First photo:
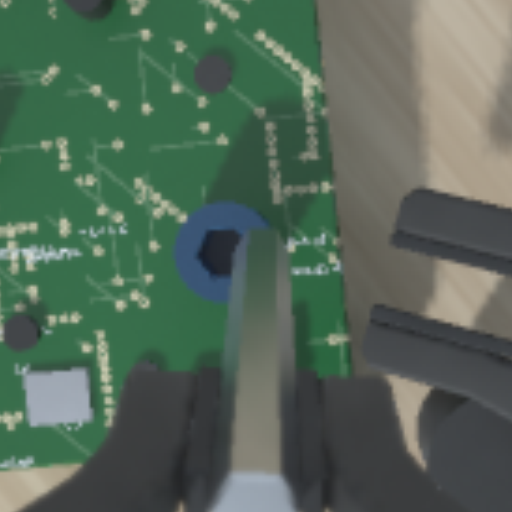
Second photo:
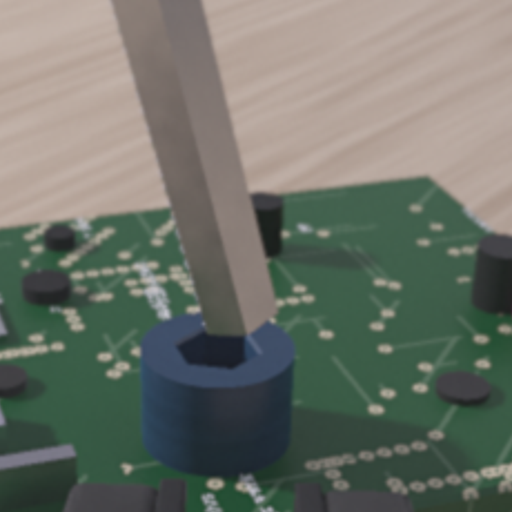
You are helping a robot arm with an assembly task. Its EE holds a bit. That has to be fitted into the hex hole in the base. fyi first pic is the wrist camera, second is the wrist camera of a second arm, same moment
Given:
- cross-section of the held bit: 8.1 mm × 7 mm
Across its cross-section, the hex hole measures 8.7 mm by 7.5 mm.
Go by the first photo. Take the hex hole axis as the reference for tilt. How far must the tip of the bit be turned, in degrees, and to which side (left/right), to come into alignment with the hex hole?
4 degrees, right
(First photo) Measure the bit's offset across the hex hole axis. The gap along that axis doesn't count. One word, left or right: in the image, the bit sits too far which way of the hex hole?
right
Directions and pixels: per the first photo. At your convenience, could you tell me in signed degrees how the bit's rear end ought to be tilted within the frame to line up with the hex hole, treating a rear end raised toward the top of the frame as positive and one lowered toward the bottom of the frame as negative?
+15°
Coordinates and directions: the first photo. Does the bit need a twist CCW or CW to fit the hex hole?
It needs an 8° twist CCW.
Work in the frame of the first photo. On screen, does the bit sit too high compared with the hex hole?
Yes
